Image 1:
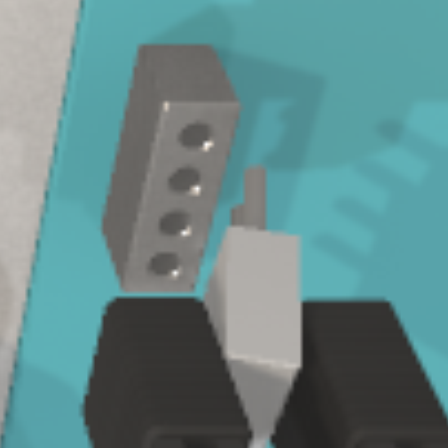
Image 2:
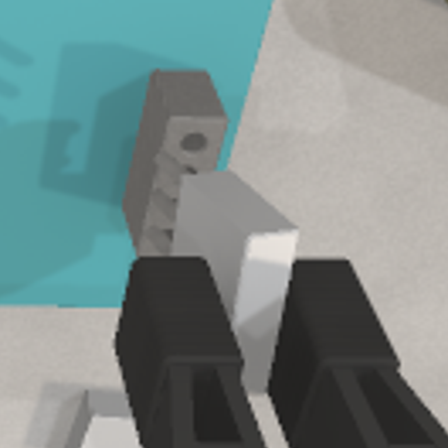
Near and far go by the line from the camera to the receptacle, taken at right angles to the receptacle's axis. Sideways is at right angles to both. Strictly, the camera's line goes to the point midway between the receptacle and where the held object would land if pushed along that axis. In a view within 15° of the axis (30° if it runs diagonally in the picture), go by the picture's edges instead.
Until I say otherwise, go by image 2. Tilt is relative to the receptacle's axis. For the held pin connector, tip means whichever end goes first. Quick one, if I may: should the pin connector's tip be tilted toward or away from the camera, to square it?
Toward
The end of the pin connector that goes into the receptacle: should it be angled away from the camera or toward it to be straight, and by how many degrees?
Toward the camera, 5°
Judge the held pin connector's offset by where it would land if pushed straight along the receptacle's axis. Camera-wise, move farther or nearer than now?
Farther
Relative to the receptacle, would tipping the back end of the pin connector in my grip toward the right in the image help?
No
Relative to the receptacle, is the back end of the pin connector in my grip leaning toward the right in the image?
Yes
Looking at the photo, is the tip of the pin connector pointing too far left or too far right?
It's pointing too far left.
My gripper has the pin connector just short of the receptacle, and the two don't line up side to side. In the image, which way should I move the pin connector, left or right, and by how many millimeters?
Right, 3.9 mm
